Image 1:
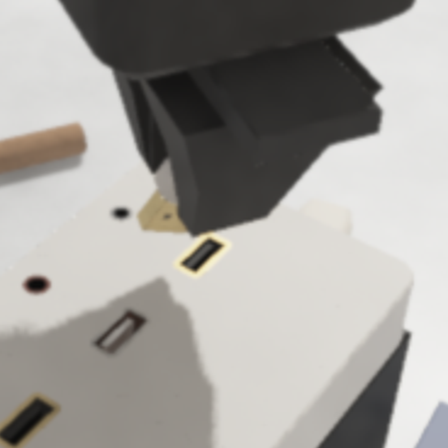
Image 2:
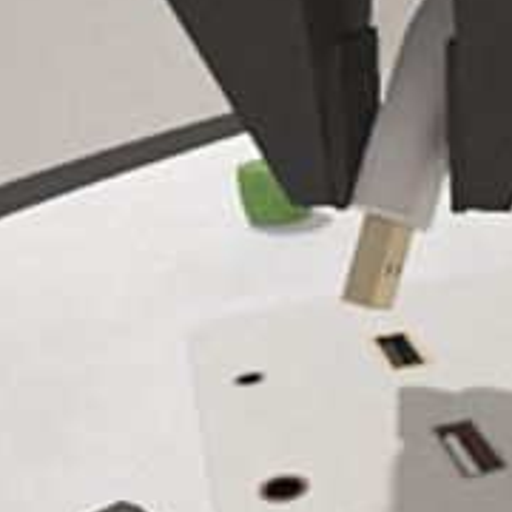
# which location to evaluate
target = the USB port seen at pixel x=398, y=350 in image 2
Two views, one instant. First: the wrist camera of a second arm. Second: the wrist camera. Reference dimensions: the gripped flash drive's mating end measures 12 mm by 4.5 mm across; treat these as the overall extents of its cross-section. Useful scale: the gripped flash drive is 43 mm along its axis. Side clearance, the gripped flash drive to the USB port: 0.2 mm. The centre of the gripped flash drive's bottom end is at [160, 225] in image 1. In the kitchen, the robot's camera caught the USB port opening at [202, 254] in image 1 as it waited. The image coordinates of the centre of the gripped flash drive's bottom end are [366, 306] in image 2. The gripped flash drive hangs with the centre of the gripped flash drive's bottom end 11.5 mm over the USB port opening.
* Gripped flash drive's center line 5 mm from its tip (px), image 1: [172, 211]
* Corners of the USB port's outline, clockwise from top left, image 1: [177, 264], [208, 235], [226, 244], [195, 274]
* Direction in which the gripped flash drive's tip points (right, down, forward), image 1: [-0.48, 0.64, 0.60]
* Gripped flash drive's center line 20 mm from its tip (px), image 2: [408, 165]
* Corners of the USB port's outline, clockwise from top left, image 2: [372, 337], [403, 332], [426, 363], [394, 370]
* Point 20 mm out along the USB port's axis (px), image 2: [388, 223]
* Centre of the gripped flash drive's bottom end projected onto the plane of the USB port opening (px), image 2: [374, 381]
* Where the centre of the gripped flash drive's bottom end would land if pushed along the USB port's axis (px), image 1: [158, 263]
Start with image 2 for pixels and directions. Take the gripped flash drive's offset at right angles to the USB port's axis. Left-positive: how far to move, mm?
-4.0 mm
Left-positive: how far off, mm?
4.0 mm
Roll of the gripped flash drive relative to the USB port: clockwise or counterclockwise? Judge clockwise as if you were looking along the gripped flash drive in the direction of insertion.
Clockwise
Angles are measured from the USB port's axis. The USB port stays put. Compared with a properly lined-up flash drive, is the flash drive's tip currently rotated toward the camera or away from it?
The tip is rotated 18° toward the camera.
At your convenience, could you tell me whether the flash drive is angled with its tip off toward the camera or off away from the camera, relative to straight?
Toward
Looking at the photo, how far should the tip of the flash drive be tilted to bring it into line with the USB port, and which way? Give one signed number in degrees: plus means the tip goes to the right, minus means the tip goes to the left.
21°
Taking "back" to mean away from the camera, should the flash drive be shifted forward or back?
back
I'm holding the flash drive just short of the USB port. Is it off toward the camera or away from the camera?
It's off toward the camera.
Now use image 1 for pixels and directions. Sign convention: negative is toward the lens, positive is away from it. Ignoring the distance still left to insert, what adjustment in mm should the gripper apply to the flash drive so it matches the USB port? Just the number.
3.9
